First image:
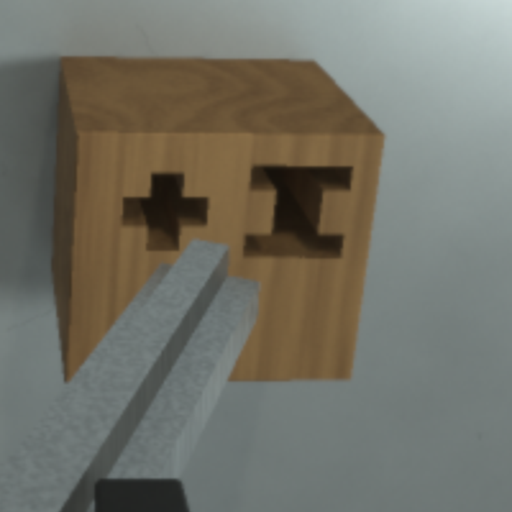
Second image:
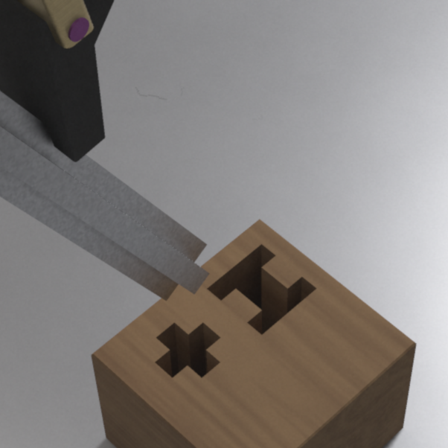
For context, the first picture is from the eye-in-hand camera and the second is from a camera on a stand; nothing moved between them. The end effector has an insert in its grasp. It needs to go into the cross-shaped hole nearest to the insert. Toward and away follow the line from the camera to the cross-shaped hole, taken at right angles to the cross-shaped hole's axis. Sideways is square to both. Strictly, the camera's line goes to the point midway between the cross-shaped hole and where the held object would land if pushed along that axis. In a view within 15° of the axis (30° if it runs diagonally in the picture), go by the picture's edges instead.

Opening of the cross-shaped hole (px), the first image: (165, 212)
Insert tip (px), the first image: (208, 289)
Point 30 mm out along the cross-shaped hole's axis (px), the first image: (196, 299)
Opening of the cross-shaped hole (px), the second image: (187, 349)
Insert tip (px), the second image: (178, 266)
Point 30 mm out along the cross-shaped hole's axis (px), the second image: (182, 281)
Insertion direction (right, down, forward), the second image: [0.04, 0.57, 0.82]
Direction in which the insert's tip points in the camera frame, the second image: [0.43, 0.29, 0.86]
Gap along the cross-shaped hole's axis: 32 mm
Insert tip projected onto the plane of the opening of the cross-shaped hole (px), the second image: (184, 339)
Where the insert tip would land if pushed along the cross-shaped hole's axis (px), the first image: (173, 198)
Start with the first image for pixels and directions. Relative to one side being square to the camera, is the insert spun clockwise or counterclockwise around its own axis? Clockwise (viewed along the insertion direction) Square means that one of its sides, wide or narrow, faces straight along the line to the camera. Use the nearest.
Counterclockwise
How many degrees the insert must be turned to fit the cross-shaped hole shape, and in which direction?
2° clockwise
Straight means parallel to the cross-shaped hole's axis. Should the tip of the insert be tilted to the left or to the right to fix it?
The tip should be tilted to the left.
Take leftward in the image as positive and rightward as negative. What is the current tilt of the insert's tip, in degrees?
-23°
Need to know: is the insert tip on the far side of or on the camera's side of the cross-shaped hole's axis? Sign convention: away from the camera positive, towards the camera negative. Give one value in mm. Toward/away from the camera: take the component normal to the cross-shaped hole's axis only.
-2
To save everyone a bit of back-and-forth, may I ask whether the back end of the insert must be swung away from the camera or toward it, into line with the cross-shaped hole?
Away
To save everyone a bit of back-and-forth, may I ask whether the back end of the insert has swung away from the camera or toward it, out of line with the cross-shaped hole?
Toward
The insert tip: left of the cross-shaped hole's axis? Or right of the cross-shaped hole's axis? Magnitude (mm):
2 mm right
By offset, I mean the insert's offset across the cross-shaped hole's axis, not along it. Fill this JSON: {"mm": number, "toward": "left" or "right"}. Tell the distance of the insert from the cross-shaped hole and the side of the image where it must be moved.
{"mm": 2, "toward": "left"}
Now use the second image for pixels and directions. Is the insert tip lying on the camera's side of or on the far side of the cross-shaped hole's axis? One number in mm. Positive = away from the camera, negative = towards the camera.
3
